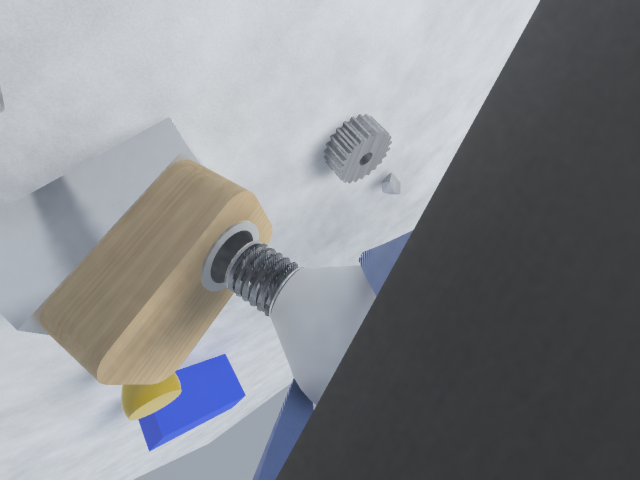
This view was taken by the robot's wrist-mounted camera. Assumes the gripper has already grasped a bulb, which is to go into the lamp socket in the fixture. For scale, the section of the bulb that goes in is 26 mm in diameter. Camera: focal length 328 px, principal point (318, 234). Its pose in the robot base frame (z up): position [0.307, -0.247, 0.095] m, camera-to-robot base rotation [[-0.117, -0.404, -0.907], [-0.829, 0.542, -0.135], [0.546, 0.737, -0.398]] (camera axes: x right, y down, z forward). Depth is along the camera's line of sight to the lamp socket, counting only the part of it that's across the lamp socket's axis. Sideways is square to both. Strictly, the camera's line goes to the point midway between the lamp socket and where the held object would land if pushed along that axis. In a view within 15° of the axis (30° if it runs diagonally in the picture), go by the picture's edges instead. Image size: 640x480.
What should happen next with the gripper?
It's lined up and straight, so slide it straight in.
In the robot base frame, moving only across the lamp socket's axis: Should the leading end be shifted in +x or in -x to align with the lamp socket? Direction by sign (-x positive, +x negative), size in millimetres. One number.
0.1
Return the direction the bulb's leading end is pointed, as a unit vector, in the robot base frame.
[0.00, 0.40, -0.92]
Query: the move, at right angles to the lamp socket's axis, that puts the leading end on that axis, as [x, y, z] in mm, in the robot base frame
[-0.1, -0.2, -0.1]
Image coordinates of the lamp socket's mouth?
(233, 257)
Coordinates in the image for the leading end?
(243, 264)
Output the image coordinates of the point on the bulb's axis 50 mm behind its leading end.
(338, 325)
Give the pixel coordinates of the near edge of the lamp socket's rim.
(219, 248)
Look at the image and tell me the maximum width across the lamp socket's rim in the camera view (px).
61 px
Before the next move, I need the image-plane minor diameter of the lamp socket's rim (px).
29 px
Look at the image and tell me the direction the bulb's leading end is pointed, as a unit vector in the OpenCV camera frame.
[-0.83, -0.46, 0.31]
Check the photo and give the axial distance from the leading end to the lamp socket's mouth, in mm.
6.5 mm
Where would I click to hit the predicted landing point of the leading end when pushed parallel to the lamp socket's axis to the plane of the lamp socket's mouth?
(232, 257)
